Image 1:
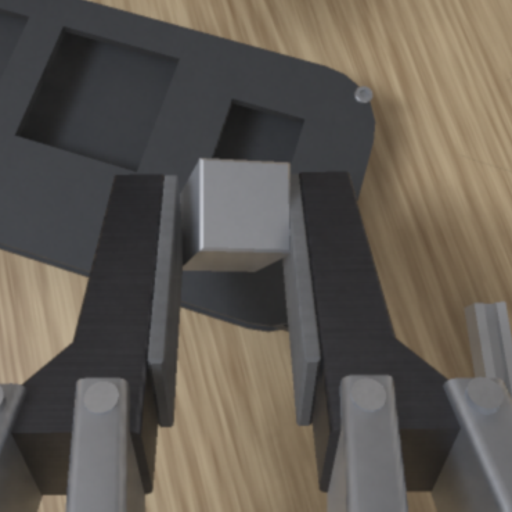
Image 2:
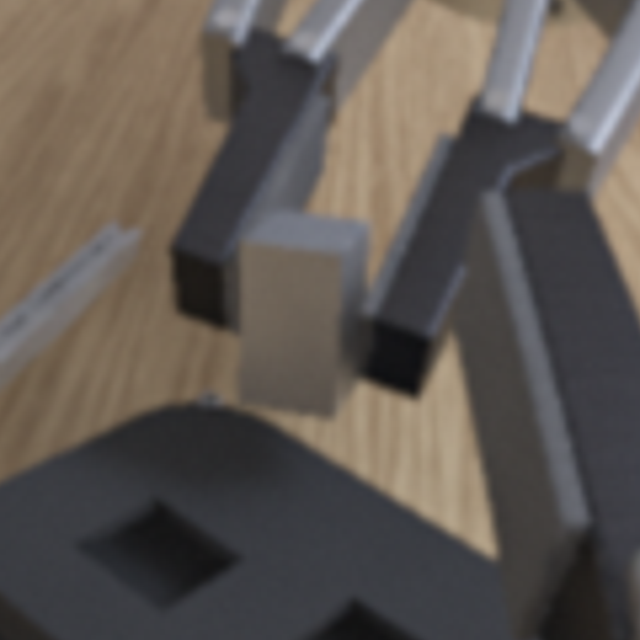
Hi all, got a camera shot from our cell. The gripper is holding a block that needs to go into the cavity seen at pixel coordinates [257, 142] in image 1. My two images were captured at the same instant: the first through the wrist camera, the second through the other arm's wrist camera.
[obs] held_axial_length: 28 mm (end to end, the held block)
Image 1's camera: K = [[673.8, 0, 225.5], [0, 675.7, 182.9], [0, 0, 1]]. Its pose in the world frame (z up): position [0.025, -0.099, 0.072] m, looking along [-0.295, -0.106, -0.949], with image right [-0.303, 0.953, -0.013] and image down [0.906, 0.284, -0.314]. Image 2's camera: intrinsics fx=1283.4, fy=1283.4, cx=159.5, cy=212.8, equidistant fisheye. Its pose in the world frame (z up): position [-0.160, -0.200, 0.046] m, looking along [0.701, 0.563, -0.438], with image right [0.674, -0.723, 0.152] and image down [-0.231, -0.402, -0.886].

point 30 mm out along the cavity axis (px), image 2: x=191, y=394
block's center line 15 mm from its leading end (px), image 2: x=304, y=307
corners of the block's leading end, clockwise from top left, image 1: x=182, y=196, x=251, y=199, x=252, y=269, x=181, y=268
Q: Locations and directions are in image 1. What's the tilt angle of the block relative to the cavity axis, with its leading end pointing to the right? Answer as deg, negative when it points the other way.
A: -12
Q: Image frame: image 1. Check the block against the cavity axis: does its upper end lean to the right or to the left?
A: right
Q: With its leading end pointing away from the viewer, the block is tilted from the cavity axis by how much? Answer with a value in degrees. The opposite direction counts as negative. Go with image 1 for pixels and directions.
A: 4
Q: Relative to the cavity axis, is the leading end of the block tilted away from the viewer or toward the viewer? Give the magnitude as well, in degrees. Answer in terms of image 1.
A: 4 deg away
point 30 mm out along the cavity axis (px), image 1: x=261, y=88
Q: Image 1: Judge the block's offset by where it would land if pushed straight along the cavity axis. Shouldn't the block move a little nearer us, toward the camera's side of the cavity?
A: No
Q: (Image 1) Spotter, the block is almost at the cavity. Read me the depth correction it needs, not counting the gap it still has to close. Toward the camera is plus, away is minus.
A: -28.0 mm
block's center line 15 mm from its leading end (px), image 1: x=231, y=219
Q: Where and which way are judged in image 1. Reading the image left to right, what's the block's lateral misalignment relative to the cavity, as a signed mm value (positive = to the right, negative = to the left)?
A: -8.8 mm
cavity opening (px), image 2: x=159, y=551
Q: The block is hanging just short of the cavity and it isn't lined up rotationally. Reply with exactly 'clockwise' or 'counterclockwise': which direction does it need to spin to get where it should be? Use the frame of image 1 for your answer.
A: clockwise
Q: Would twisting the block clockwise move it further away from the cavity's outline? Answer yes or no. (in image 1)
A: No
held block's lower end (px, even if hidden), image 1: x=217, y=233
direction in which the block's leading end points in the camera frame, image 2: [0.01, 0.95, 0.30]
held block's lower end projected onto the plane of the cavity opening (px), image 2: x=278, y=482
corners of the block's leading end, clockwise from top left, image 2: x=273, y=368, x=358, y=382, x=332, y=420, x=242, y=404
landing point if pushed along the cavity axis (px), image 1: x=219, y=252
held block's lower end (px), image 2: x=301, y=393
